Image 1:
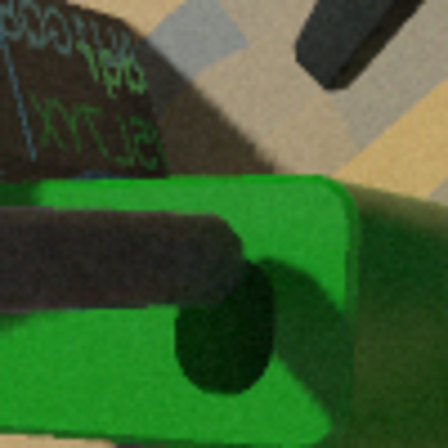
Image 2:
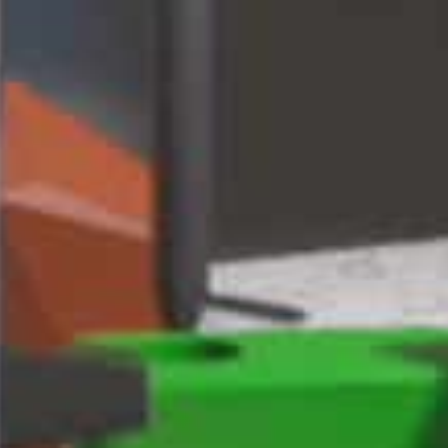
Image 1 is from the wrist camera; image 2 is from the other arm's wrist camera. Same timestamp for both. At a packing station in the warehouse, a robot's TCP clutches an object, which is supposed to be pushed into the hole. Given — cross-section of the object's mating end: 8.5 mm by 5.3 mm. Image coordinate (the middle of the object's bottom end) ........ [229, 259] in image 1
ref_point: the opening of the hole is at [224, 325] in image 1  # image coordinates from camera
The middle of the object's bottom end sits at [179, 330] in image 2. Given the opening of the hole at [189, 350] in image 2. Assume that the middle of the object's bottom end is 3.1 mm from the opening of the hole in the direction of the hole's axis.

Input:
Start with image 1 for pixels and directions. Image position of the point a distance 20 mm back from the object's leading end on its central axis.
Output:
[111, 259]

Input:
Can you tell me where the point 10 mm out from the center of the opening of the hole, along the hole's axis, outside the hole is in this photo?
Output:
[171, 320]

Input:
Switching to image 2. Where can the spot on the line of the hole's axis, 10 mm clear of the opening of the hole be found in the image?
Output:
[188, 250]

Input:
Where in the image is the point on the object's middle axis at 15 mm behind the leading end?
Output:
[179, 172]

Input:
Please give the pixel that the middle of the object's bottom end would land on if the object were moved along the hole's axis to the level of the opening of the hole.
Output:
[179, 362]

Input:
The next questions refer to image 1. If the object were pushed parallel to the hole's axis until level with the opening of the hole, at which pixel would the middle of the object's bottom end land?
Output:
[244, 261]

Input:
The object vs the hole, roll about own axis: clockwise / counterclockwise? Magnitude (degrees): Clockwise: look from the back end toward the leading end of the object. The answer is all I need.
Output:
0°

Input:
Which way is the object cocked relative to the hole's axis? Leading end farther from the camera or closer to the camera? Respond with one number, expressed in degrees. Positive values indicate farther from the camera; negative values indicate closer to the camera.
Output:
-1

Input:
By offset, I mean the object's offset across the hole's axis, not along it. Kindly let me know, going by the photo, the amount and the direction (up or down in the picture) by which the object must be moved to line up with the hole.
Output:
Down, 6.2 mm

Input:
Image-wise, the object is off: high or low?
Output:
High

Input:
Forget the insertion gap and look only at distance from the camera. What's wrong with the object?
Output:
Too close to the camera.

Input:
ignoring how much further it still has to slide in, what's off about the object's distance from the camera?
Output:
it's too close

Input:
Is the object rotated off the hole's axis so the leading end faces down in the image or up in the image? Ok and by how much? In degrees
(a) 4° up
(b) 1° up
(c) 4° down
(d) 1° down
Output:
a

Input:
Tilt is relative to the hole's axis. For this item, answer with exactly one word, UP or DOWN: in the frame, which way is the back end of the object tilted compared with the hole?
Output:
DOWN
